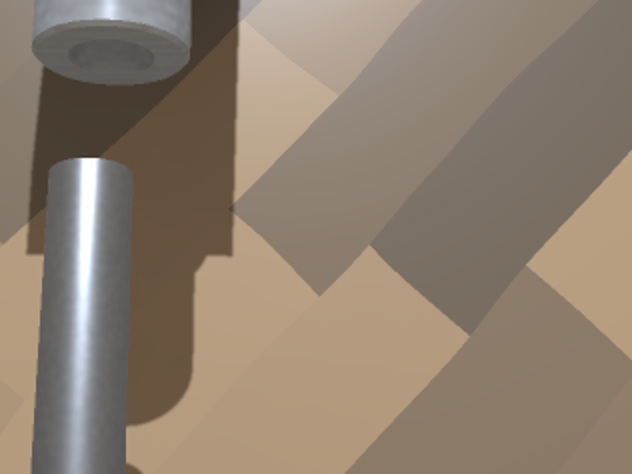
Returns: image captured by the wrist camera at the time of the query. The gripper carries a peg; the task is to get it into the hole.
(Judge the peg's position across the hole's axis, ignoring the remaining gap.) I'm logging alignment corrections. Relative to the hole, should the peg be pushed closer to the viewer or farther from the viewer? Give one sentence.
It should be pushed farther from the viewer.
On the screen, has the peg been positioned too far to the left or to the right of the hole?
It has been positioned too far to the left.
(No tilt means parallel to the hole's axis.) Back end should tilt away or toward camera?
away
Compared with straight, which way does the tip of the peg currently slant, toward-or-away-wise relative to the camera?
Away from the camera
